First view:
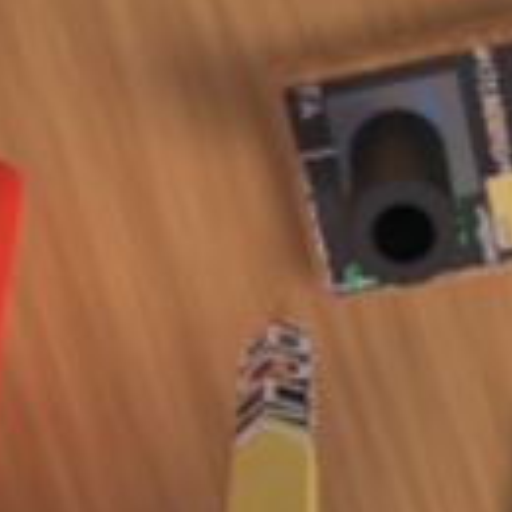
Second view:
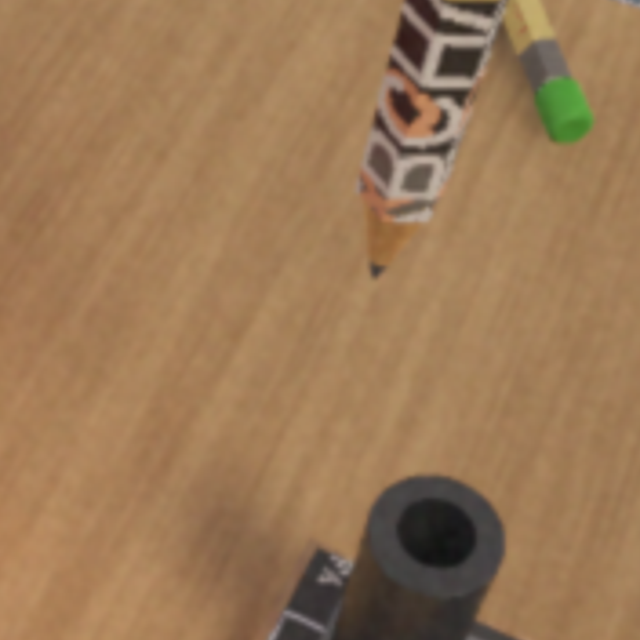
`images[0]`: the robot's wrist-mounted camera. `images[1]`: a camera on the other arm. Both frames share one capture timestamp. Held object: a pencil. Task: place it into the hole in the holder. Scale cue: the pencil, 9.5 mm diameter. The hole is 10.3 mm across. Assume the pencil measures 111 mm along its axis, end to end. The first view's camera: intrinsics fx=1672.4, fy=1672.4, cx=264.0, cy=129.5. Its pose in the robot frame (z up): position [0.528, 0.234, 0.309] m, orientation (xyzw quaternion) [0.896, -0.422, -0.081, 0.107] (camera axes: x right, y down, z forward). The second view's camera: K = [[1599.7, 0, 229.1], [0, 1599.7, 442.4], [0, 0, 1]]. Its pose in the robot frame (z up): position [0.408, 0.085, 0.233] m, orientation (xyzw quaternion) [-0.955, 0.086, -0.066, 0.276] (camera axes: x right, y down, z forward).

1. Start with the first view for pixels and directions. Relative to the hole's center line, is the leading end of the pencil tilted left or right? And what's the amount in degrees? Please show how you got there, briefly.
Leading end at [280, 307]
50 mm back along its center line: [274, 476]
If it were straight, that would be at [259, 475]
The difference has a component of 14.9 px right
At about 9.24 px/mm, that's 14.9 / 9.24 = 1.6 mm
Its tail end leans asin(1.6 / 50) = 2° that way, so its leading end points left
Final answer: Left, 2°

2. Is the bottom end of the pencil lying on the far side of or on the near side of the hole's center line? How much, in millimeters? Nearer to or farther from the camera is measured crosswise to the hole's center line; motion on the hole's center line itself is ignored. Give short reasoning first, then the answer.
The first view: leading end at [280, 307], hole at [403, 234]
The second view: leading end at [374, 275], hole at [436, 532]
Let g be the gap along the axis, d the offset away from the first view's camera, and s the offset to the right in the first view
s ≈ -17.7 mm
In the first view it looks 8.9 mm out along the axis: 0.32 g + 0.94 d + 0.1 s = 8.9
In the second view it looks 24.3 mm out along the axis: 0.53 g - 0.81 d - 0.26 s = 24.3
Solving: g = 35.9 mm, d = -0.9 mm
Final answer: Near side, 0.9 mm

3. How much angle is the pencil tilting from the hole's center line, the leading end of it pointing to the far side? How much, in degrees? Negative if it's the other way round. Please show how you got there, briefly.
If it were straight, the pencil would be seen about 21° from end-on
It's seen about 21° from end-on
Its tail end leans 21 - 21 = 0°
Final answer: 0

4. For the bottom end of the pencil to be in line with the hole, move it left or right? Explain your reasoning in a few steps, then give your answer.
Leading end at [280, 307], hole at [403, 234]
Gap along the axis ≈ 36.0 mm
Pushed straight in, it lands at [291, 225]
Its miss has a component of 112.3 px left
Scale that way ≈ 6.36 px/mm
Offset = 112.3 / 6.36 = 17.7 mm
Final answer: Right
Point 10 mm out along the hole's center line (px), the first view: [405, 255]
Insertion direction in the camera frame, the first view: [0.06, -0.26, 0.96]
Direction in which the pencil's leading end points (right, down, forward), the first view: [0.02, -0.26, 0.96]
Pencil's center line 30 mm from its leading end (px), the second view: [431, 84]
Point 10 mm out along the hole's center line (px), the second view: [452, 492]
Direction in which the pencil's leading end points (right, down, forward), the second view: [-0.10, 0.52, 0.85]
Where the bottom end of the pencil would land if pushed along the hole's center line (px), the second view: [332, 448]
